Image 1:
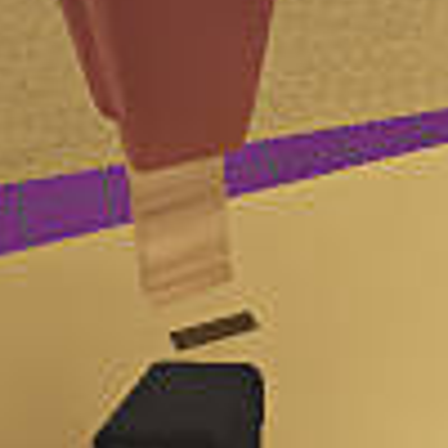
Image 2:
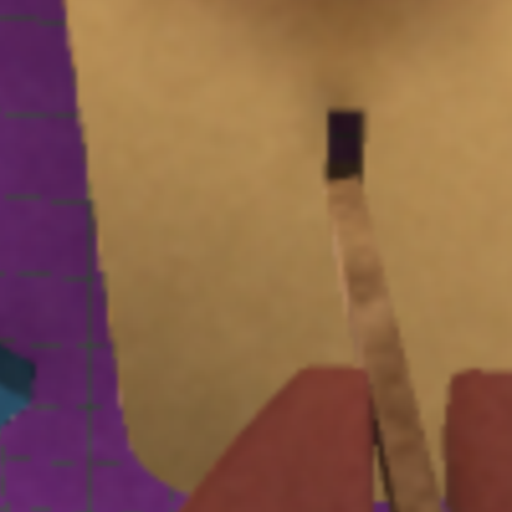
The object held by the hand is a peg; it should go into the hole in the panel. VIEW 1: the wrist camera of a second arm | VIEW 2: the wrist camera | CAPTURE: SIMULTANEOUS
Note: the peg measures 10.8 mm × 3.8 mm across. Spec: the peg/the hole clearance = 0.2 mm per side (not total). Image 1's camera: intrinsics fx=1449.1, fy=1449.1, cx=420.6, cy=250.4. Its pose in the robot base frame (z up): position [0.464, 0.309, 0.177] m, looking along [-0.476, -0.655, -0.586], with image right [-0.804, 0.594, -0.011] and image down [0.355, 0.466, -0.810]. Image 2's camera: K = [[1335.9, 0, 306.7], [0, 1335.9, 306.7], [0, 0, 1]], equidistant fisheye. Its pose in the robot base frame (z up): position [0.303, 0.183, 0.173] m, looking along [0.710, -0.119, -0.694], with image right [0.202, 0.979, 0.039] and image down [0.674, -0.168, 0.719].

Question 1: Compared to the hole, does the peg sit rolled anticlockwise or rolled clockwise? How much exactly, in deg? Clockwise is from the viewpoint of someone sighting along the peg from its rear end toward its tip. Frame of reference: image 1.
anticlockwise, 6.1°
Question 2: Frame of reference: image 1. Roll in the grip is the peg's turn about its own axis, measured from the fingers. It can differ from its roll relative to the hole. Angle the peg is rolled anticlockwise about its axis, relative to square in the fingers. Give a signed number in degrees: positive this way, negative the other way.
+6.1
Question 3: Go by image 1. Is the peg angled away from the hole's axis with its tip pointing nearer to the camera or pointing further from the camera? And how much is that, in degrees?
further, 5.4°
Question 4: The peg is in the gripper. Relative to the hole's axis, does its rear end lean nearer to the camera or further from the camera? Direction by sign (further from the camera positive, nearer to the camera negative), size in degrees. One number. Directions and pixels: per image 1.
-5.4
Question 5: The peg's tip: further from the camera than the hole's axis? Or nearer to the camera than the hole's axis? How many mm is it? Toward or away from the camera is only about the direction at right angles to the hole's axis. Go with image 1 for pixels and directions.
0 mm
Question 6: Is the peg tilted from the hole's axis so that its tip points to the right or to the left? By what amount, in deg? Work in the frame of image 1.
left, 1.3°
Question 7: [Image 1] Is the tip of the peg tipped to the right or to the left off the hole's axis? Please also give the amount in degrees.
left, 1.3°
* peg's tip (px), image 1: (187, 286)
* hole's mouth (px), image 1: (214, 330)
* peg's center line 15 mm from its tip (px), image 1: (178, 195)
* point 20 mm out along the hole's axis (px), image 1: (199, 205)
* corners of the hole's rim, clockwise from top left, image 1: (168, 333), (249, 310), (260, 328), (177, 352)
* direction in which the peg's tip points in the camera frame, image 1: [-0.03, 0.76, 0.65]
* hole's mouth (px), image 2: (345, 150)
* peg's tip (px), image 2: (346, 215)
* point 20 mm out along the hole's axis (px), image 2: (357, 274)
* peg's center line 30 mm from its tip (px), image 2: (395, 426)
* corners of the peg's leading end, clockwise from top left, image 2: (324, 181), (359, 175), (366, 247), (333, 253)
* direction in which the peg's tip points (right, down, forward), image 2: [-0.13, -0.71, 0.69]
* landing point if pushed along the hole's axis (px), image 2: (342, 168)
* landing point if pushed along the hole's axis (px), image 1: (193, 334)
